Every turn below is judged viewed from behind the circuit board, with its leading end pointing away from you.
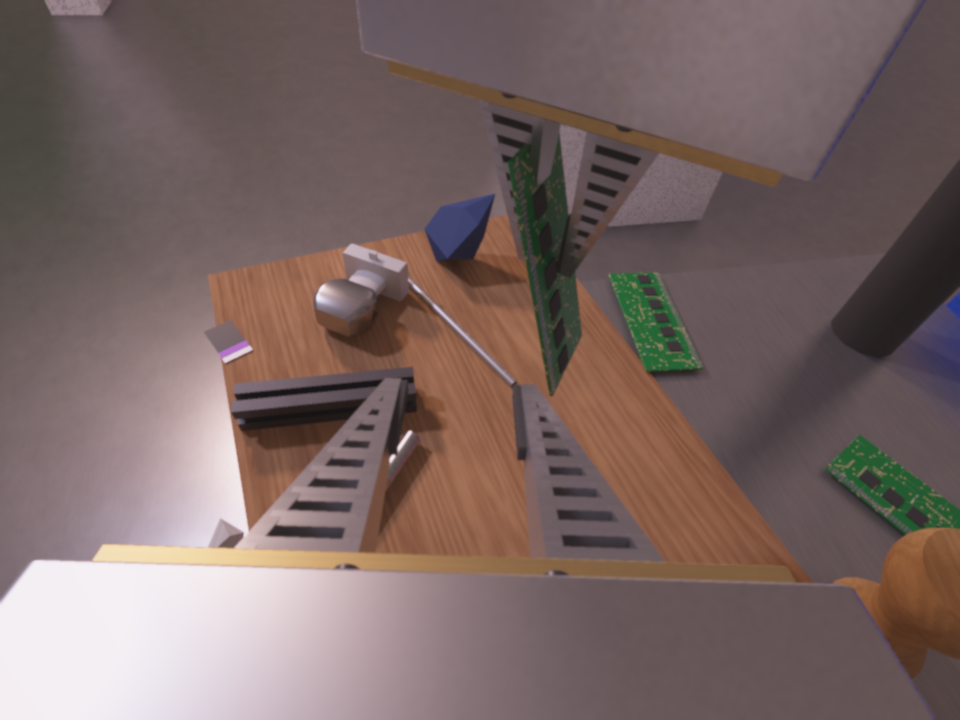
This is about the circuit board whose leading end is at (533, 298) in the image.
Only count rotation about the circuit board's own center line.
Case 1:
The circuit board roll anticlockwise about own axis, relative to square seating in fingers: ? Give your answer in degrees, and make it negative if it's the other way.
-19

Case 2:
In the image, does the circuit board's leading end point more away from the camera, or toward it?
Toward

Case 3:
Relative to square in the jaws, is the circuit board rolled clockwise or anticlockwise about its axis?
Clockwise
